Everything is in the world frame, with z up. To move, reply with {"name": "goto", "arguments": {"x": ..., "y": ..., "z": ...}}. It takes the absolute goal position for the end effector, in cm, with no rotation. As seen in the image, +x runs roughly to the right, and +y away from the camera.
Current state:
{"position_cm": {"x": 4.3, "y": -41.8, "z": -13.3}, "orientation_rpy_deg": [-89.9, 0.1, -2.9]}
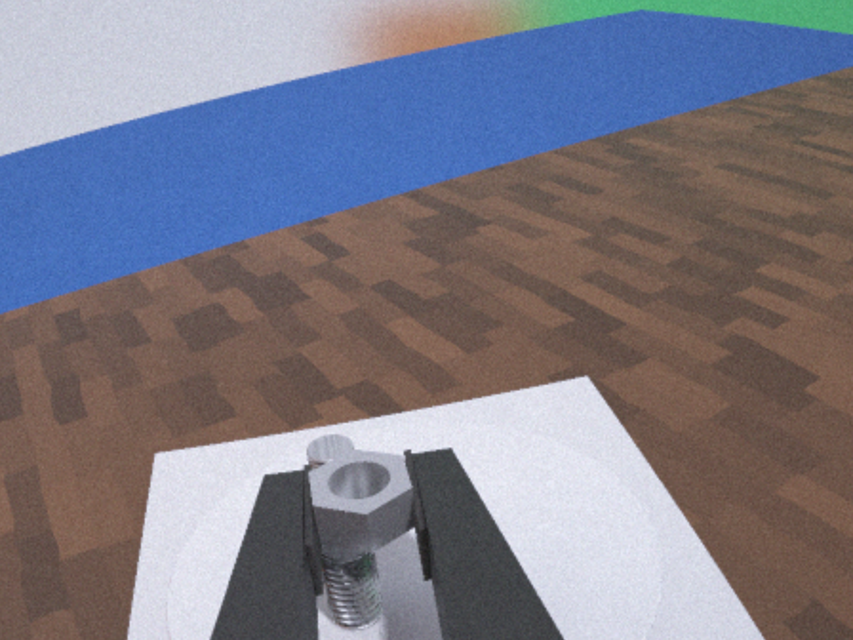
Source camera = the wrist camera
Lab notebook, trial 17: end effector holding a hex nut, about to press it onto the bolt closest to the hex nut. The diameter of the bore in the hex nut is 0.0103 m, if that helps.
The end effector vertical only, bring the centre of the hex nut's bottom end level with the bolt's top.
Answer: {"name": "goto", "arguments": {"x": 4.3, "y": -41.8, "z": -13.8}}
